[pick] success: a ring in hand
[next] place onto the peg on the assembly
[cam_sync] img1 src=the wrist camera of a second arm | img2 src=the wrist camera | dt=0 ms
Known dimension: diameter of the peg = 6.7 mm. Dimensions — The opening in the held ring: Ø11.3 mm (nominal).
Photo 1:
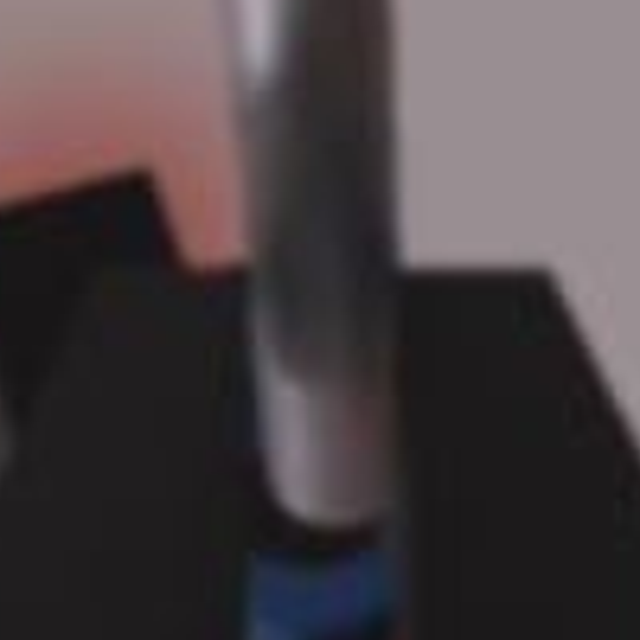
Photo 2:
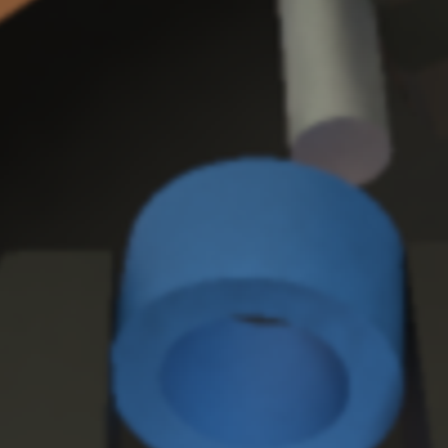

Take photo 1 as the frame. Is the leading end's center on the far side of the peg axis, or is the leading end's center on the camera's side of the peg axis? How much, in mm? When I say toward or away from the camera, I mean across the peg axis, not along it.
Far side, 5 mm
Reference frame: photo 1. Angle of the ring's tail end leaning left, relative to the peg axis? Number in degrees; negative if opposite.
6
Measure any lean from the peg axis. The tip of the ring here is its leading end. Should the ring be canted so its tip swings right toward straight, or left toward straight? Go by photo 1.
Left
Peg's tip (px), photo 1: [338, 461]
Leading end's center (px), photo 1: [307, 467]
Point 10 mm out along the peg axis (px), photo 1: [345, 556]
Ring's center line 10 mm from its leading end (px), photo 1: [295, 541]
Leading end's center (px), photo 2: [267, 261]
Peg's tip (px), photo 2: [340, 153]
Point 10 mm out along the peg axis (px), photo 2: [351, 264]
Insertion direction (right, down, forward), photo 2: [-0.04, -0.68, 0.73]
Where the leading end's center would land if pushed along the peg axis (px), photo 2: [261, 152]
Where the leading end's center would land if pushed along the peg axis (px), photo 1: [299, 372]
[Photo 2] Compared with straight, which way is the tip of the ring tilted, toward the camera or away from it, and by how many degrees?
Away from the camera, 5°
